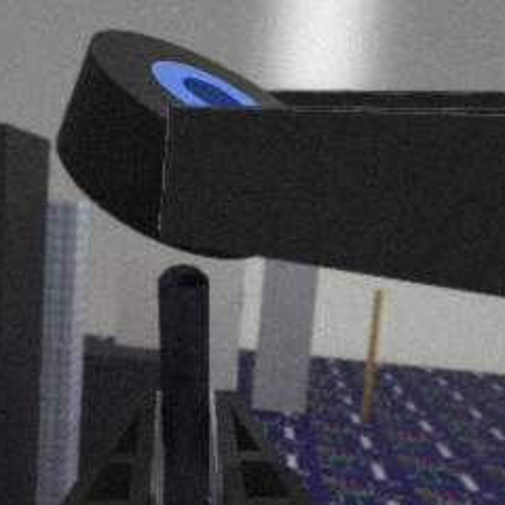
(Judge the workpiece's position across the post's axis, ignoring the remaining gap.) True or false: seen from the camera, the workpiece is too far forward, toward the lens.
False

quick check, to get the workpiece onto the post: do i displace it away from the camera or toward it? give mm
toward the camera, 4.7 mm

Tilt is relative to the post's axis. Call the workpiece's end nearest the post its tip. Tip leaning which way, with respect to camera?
Away from the camera.

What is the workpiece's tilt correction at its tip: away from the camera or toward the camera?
The tip needs 16° toward the camera.

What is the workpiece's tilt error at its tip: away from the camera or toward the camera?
The tip is off by 16° away from the camera.

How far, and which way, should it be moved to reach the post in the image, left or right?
1.8 mm right

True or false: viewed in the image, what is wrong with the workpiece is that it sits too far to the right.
False

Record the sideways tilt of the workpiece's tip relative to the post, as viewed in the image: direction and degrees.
Left, 25°
